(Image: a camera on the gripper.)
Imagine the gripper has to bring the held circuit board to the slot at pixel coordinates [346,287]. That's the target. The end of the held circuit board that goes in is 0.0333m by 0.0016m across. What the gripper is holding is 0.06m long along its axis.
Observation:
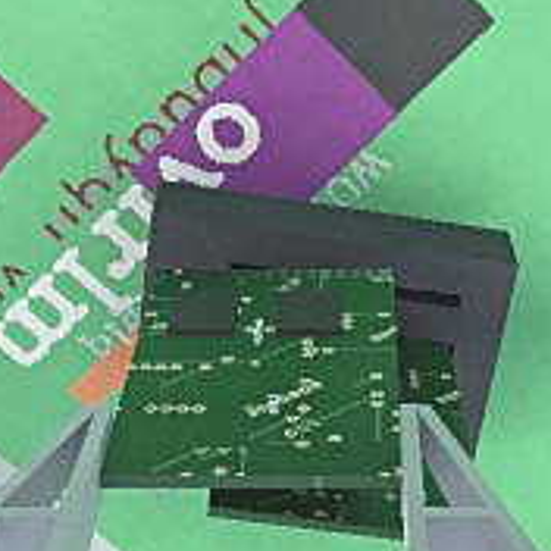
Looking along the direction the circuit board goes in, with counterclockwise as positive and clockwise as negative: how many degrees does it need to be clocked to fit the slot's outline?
-9.6°
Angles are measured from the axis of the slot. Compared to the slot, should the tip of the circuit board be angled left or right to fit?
Left.
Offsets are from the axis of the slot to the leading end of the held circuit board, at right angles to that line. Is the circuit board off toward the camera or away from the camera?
toward the camera
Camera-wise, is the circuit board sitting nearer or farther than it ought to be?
nearer
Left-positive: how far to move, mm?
-10.2 mm
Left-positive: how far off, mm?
10.2 mm
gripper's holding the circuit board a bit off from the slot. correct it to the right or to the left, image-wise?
to the right
